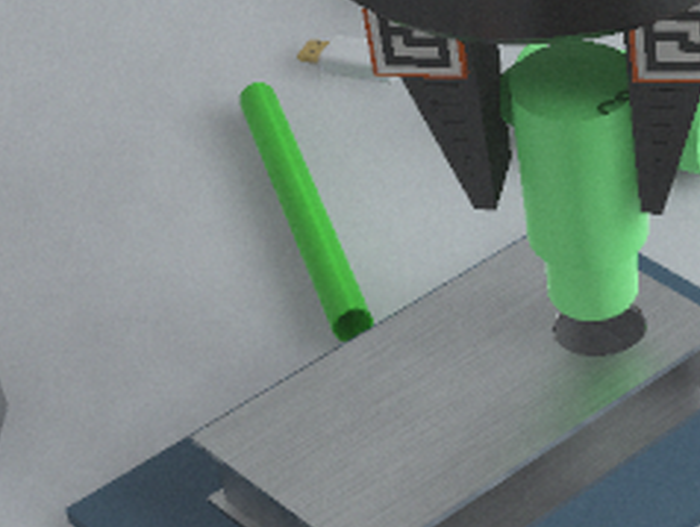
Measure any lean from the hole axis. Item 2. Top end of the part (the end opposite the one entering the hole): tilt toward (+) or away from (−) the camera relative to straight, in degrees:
6°

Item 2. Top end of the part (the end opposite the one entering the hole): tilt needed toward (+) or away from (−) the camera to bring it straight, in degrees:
-6°

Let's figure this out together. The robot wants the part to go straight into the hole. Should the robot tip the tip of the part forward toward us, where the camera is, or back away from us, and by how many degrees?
Forward toward us, 6 degrees.
